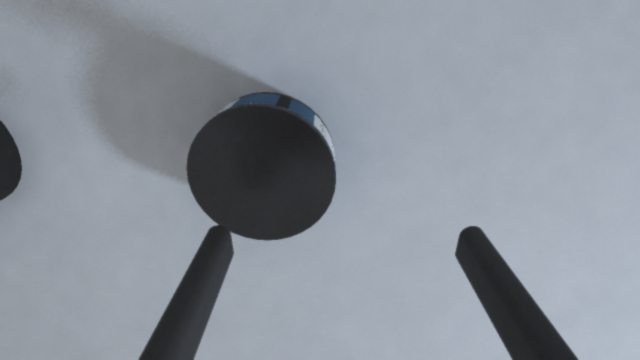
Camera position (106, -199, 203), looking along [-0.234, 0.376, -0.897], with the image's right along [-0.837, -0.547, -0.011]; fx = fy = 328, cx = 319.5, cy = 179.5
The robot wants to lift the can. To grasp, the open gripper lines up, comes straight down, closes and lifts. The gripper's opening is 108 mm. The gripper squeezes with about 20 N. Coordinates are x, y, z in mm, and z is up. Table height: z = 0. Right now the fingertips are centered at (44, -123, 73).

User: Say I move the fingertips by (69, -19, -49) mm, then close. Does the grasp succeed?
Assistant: No

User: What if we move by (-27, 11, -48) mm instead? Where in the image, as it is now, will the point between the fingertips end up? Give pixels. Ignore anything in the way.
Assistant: (364, 228)

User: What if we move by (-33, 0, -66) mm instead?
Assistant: (378, 205)

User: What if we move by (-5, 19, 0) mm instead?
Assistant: (331, 271)
